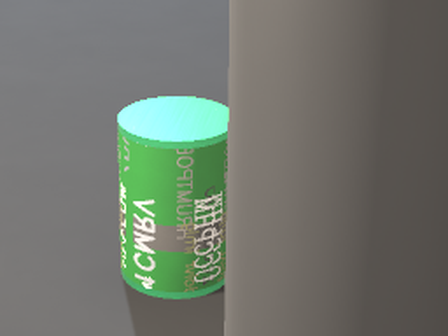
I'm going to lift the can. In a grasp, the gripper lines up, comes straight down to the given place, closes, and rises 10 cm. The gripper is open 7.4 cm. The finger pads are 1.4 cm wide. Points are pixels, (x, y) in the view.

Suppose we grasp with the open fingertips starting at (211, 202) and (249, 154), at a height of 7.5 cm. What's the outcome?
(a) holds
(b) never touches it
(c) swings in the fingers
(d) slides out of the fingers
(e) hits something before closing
d
